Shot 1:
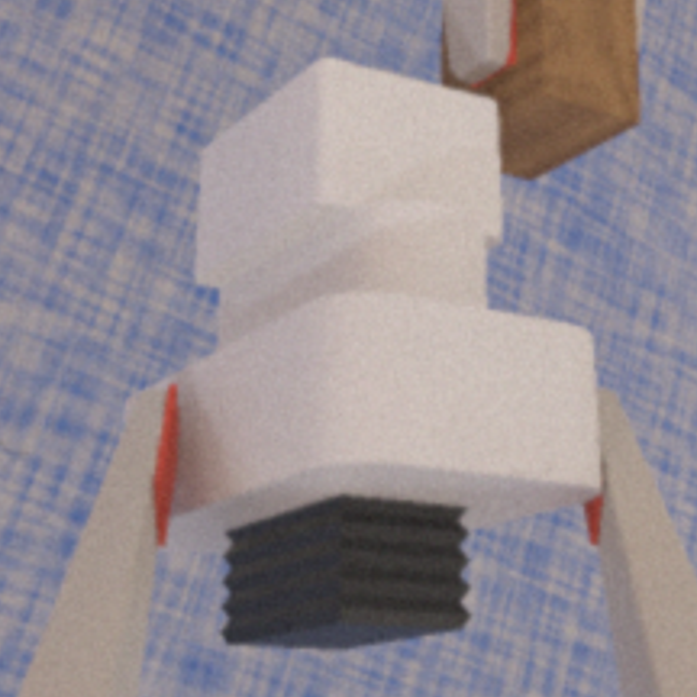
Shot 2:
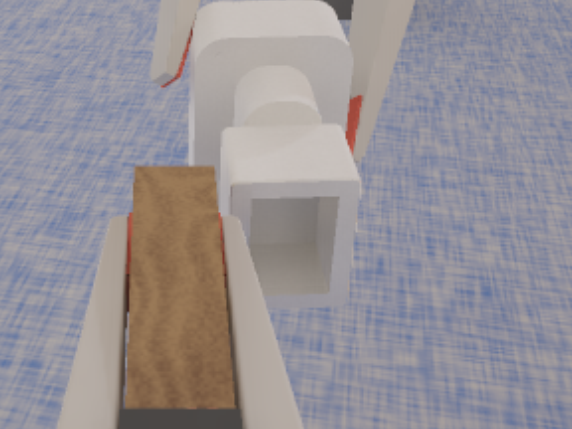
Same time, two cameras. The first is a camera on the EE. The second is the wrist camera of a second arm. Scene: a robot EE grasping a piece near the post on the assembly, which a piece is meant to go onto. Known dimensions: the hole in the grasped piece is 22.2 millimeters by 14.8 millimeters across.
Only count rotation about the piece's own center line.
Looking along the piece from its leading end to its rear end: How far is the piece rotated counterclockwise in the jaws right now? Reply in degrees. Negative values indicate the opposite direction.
30
